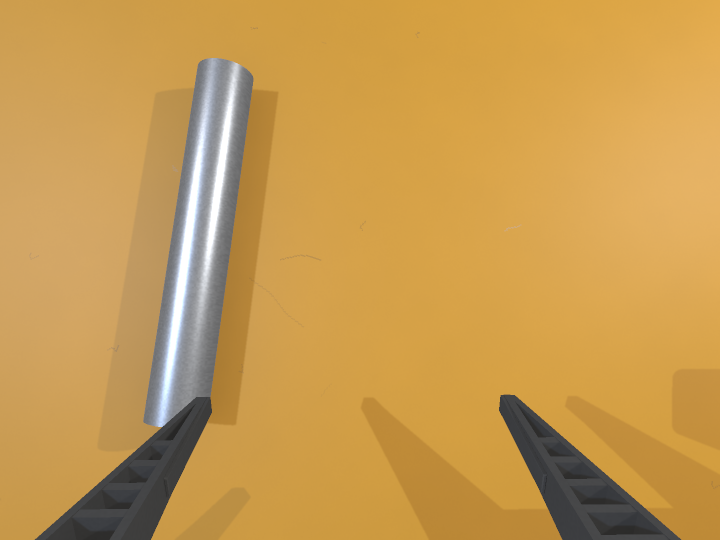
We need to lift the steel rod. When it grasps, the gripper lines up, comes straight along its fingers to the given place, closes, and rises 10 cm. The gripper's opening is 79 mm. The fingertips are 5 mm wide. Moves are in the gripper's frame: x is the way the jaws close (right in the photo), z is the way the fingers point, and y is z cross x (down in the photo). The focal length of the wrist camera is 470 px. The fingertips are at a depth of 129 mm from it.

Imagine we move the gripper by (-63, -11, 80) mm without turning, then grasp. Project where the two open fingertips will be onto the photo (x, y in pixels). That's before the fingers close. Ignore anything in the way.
(114, 277) and (299, 276)

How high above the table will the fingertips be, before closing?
5 mm

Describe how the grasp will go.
It's held firmly, and lifts cleanly.

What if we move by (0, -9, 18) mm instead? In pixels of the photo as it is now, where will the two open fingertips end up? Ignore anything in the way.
(226, 345) and (484, 343)
